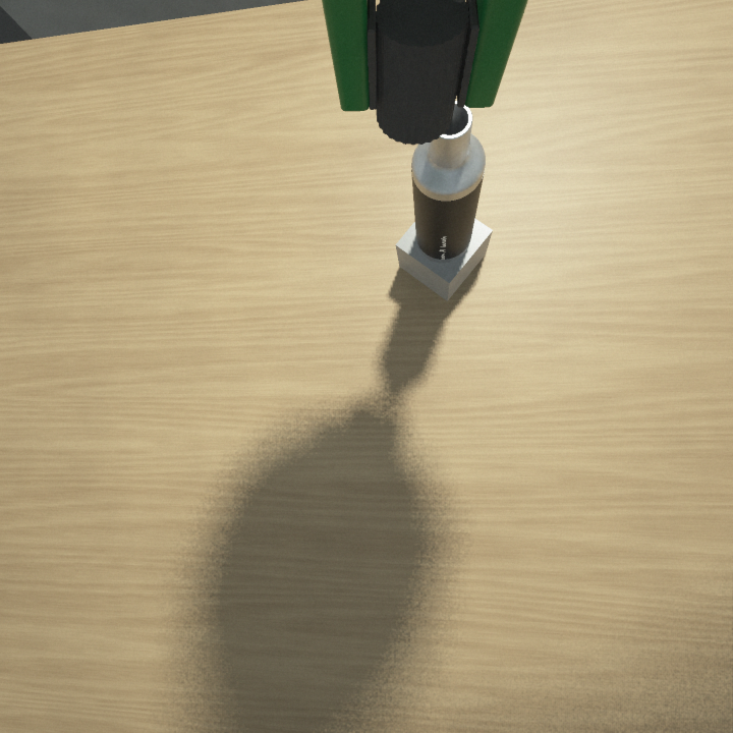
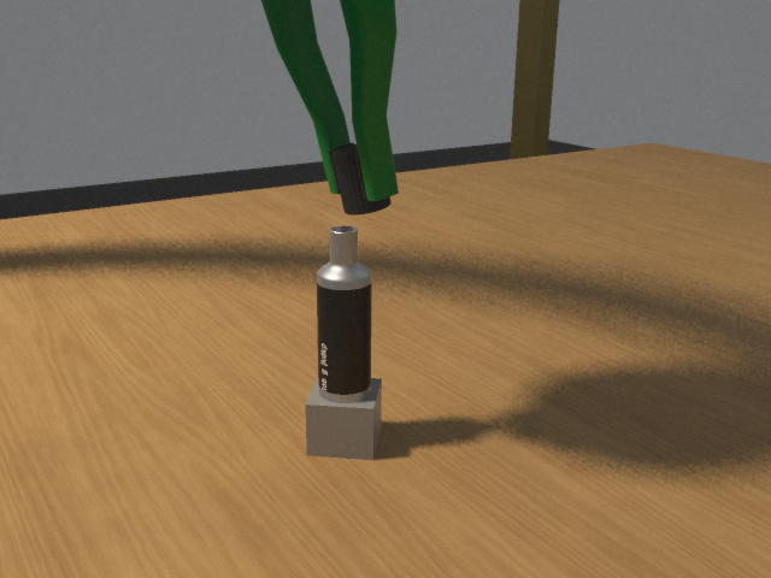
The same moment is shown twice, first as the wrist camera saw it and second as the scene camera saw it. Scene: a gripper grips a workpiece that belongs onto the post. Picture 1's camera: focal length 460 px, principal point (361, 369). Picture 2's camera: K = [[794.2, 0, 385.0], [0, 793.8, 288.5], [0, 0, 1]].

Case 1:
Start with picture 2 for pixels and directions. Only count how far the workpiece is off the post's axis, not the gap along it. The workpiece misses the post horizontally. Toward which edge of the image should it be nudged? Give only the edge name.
left
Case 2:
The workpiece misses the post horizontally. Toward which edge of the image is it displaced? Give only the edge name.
right
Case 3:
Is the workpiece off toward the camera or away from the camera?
toward the camera
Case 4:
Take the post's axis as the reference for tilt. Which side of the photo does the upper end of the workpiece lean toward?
The left.
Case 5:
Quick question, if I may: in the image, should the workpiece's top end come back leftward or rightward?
It should come back 11.5° rightward.
